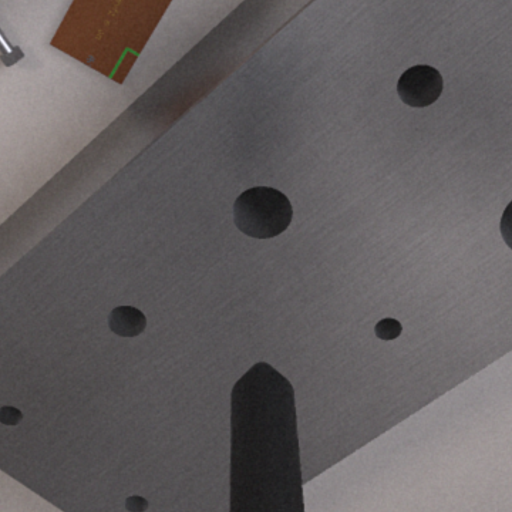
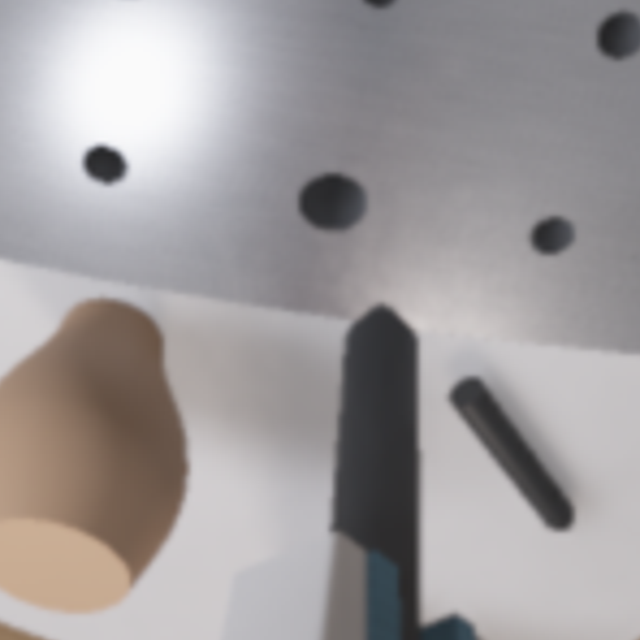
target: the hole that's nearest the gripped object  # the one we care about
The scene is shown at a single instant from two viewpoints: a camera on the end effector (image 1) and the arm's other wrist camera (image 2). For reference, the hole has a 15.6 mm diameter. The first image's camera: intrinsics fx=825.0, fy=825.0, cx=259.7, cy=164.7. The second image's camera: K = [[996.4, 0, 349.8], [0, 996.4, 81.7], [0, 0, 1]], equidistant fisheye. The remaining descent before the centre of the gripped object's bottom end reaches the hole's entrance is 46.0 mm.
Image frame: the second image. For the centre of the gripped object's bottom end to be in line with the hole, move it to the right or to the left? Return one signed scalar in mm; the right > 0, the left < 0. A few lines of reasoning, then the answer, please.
Tip at [382, 313], hole at [333, 203]
Gap along the axis ≈ 46.0 mm
Pushed straight in, it lands at [375, 176]
Its miss has a component of 43.2 px to the right
Scale that way ≈ 4.6 px/mm
Offset = 43.2 / 4.6 = 9.4 mm
Answer: -9.4
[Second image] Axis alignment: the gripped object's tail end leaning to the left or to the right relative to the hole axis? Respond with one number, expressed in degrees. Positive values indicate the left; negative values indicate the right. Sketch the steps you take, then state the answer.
Tip at [382, 313]
50 mm back along its center line: [375, 538]
If it were straight, that would be at [391, 538]
The difference has a component of 16.7 px to the left
At about 7.19 px/mm, that's 16.7 / 7.19 = 2.3 mm
Its tail end leans asin(2.3 / 50) = 3° that way, so its tip points to the right
Answer: 3
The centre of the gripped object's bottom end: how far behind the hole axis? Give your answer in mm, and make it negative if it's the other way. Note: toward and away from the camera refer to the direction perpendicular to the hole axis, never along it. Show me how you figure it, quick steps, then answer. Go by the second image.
The second image: tip at [382, 313], hole at [333, 203]
The first image: tip at [261, 371], hole at [262, 212]
Let g be the gap along the axis, d the offset away from the second image's camera, and s the offset to the right in the second image
s ≈ 9.4 mm
In the second image it looks 19.6 mm out along the axis: 0.55 g + 0.83 d - 0.03 s = 19.6
In the first image it looks 33.4 mm out along the axis: 0.51 g - 0.5 d + 0.7 s = 33.4
Solving: g = 46.1 mm, d = -6.6 mm
Answer: -6.6
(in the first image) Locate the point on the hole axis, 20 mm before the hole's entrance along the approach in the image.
[262, 256]
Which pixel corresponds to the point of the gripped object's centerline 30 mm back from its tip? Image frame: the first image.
[265, 480]
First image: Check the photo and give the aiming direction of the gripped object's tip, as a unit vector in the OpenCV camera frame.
[-0.02, -0.43, 0.90]
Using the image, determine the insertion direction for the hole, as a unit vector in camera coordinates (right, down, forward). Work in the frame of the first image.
[0.00, -0.46, 0.89]
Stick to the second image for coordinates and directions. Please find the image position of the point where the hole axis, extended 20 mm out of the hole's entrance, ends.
[331, 257]
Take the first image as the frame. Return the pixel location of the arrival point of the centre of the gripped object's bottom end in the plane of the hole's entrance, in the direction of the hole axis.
[262, 250]
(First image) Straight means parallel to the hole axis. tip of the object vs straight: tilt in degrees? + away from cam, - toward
+2°
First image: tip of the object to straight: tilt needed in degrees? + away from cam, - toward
-2°
